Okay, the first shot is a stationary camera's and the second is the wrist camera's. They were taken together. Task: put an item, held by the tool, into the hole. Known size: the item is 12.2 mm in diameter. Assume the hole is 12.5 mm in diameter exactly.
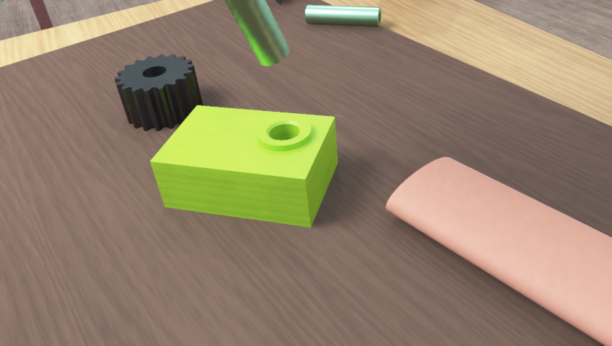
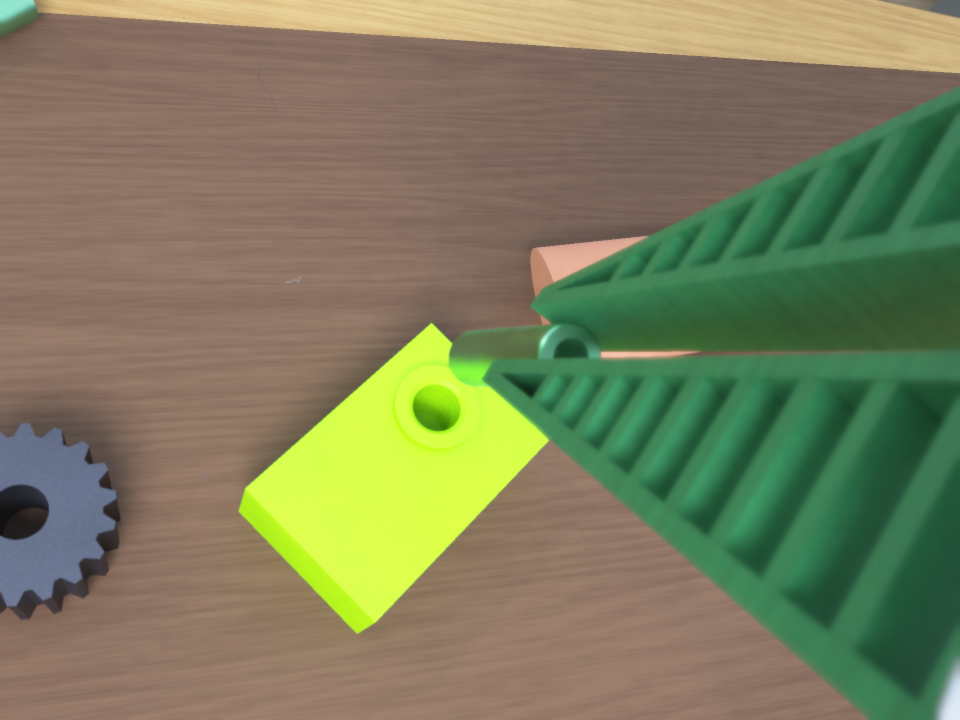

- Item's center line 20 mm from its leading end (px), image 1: (250, 11)
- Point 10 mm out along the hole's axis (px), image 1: (281, 108)
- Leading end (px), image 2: (474, 358)
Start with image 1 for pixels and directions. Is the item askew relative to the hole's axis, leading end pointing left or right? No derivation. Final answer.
Right
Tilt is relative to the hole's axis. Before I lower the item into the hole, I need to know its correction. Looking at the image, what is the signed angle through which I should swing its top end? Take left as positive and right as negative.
-17°
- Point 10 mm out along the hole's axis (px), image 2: (448, 393)
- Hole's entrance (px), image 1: (284, 130)
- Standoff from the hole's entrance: 3.34 cm
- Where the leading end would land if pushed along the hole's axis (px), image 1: (284, 129)
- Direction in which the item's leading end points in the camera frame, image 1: [0.35, 0.58, 0.74]
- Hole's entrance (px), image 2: (437, 406)
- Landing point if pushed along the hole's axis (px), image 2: (437, 405)
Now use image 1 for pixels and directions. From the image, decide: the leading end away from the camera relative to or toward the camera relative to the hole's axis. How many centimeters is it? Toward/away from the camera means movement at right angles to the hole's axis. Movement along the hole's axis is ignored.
Away, 0.01 cm
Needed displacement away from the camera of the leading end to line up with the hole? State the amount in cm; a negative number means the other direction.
-0.01
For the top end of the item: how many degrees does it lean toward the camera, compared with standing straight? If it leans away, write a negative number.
+12°
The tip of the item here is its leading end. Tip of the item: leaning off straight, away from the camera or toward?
Away
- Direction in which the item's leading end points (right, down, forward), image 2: [-0.35, 0.00, 0.94]
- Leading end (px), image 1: (273, 53)
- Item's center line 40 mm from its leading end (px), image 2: (551, 357)
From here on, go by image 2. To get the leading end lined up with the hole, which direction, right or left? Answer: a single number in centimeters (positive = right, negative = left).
0.01
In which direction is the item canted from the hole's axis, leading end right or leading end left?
Left
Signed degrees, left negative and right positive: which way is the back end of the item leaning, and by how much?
+5°
